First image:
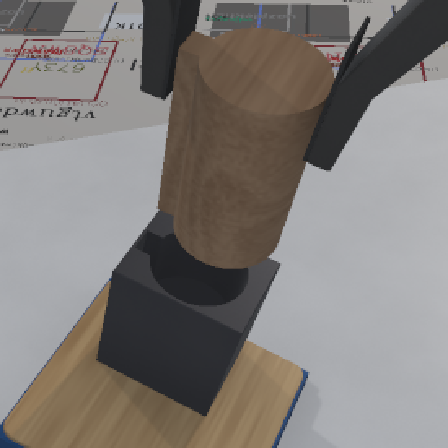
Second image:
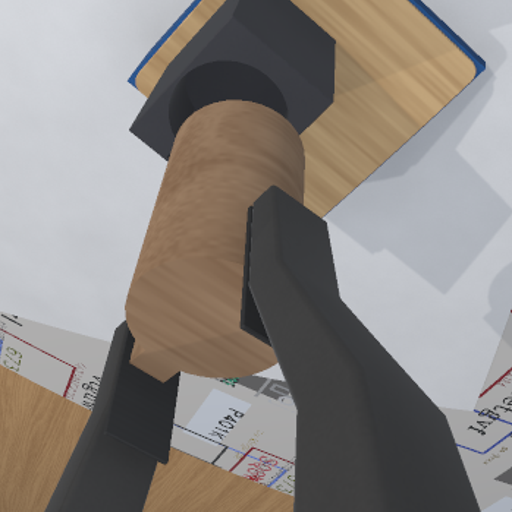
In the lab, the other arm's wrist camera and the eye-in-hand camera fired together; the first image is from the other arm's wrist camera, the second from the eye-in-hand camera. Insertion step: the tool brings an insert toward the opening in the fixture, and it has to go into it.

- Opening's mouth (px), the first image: (199,266)
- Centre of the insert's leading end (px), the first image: (226,226)
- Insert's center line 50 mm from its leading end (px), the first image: (257,106)
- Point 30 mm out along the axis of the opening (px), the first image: (218,208)
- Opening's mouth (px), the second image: (227,117)
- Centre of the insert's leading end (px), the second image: (238,157)
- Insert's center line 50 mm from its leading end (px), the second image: (217,283)
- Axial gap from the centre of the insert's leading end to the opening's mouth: 28.1 mm
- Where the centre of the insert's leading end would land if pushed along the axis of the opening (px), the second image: (250,114)
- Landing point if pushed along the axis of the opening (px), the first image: (207,280)

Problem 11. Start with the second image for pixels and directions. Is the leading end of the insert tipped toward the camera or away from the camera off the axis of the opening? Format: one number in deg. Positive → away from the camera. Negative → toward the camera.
-5

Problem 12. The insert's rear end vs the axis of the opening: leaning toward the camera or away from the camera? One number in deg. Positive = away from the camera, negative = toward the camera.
5

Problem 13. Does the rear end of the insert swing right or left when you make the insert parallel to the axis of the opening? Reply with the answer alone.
Left

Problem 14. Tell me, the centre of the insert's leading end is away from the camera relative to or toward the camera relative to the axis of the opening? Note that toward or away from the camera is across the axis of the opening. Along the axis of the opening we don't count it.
Toward

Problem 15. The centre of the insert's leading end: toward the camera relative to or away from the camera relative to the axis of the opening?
Toward

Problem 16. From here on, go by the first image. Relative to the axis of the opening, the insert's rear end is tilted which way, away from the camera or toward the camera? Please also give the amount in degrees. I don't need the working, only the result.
Toward, 4 degrees

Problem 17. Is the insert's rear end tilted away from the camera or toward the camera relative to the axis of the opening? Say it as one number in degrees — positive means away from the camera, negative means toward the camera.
-4
